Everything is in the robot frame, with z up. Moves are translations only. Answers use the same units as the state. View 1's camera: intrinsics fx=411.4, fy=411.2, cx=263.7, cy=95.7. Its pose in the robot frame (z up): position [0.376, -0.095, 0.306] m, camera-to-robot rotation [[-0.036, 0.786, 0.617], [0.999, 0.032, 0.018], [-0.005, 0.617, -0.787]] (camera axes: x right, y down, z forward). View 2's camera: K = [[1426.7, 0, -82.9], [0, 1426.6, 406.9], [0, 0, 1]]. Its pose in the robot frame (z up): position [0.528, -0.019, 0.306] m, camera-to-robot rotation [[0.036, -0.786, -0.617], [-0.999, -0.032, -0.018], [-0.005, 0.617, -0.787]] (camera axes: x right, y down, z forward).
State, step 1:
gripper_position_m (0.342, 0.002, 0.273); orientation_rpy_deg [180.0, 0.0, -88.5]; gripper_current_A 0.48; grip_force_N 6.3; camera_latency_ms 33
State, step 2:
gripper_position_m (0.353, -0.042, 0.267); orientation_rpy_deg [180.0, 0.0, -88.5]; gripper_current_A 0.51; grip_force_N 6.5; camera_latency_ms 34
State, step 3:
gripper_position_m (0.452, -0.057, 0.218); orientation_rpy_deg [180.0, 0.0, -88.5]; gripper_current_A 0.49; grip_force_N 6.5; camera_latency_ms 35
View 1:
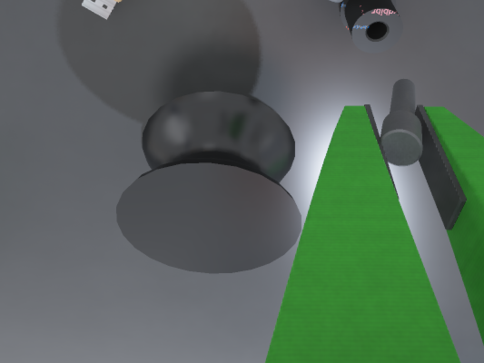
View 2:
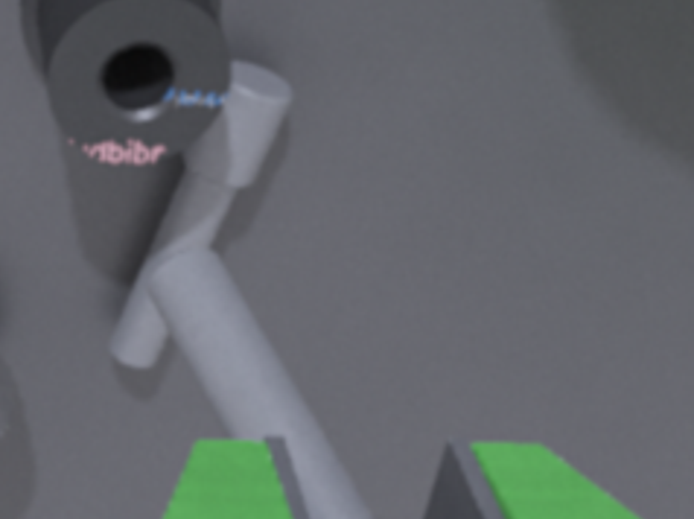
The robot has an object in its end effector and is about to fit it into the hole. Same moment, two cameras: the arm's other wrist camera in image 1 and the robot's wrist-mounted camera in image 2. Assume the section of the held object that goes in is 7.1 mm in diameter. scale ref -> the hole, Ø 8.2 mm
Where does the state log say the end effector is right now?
(0.452, -0.057, 0.218)
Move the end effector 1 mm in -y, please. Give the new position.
(0.452, -0.058, 0.218)
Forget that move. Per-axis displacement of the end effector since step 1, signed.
(0.110, -0.059, -0.055)
